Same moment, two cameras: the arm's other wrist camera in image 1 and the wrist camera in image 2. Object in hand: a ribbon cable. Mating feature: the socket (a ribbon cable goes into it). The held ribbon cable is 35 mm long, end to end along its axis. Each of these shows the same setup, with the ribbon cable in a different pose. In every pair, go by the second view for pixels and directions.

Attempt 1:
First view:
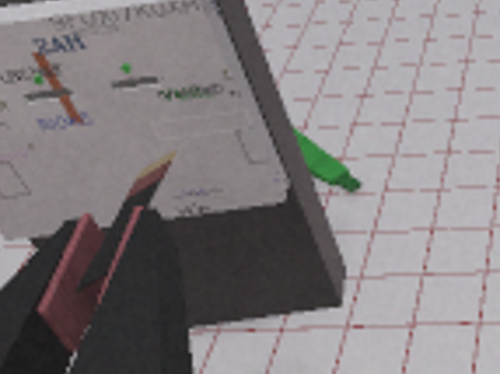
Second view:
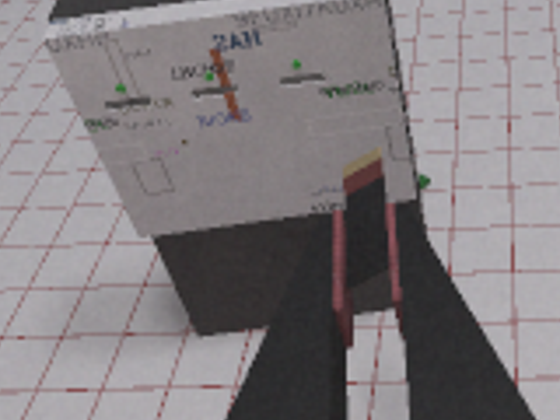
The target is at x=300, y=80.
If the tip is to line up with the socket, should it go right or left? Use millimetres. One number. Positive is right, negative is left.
-12
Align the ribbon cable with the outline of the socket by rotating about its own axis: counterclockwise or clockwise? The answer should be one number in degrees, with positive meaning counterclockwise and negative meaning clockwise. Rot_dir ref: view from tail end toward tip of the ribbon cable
-23
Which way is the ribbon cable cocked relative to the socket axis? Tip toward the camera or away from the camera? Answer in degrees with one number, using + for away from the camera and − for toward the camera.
8

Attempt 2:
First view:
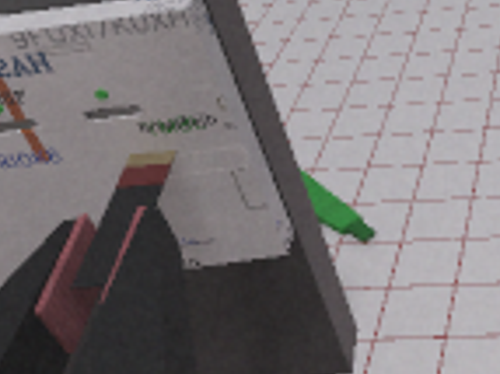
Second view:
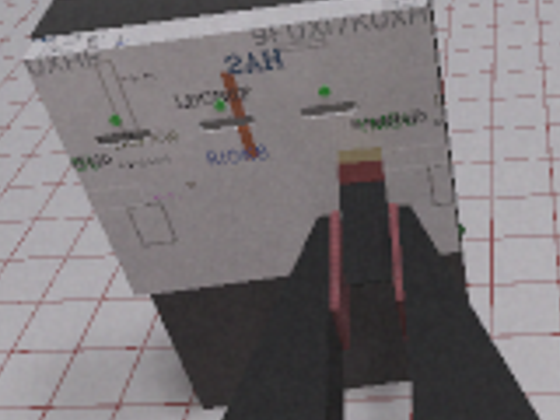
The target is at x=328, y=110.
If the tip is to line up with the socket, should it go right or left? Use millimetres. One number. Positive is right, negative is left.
-5
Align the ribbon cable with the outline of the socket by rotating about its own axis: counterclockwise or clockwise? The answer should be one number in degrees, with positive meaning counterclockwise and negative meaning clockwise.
6
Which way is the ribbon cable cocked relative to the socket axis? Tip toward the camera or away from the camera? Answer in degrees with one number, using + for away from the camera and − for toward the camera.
0
